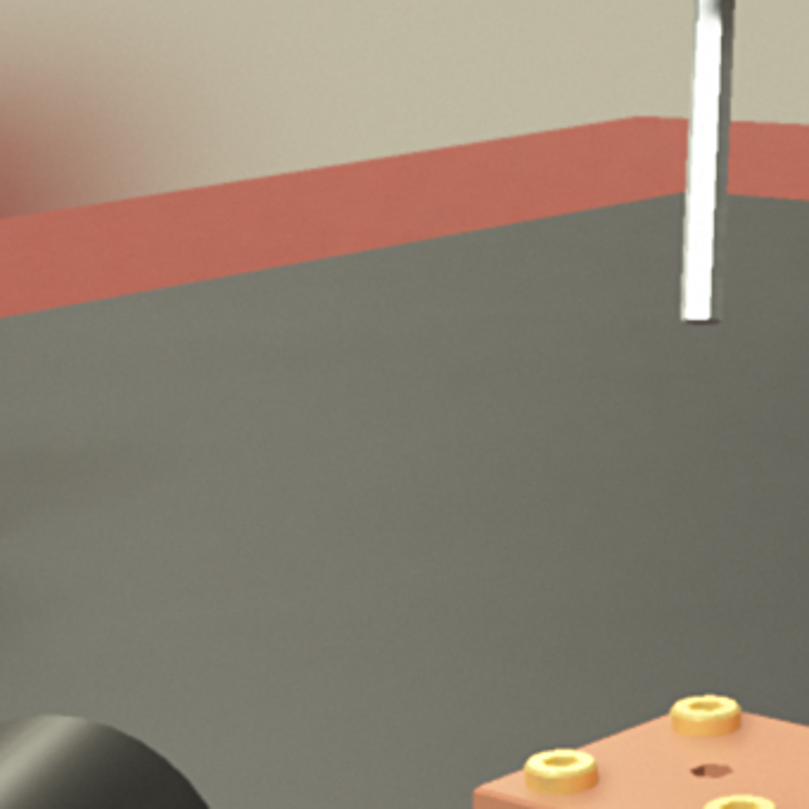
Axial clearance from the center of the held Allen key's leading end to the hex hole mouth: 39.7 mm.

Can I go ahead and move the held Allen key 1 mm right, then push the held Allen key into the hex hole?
Not yet. That move goes the wrong way. Tilt the held Allen key's back end 4.6° left and 17.9° toward the camera, pivoting on its leading end. Twist it 2.0° counterclockwise, as seen from its back end. Shift the held Allen key 1 mm left. Then guide it straight in.

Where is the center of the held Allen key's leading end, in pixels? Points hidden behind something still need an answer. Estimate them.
[701, 322]

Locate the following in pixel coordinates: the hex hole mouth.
[711, 770]

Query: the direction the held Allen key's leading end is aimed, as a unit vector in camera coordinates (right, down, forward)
[-0.05, 1.00, -0.07]

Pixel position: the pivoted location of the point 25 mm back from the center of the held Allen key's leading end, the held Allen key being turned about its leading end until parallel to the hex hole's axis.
[689, 22]

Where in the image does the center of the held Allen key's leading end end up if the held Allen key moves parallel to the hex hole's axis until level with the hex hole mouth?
[718, 771]

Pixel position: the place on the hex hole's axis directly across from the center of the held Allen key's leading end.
[693, 322]

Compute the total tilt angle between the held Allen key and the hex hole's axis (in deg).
18.5°
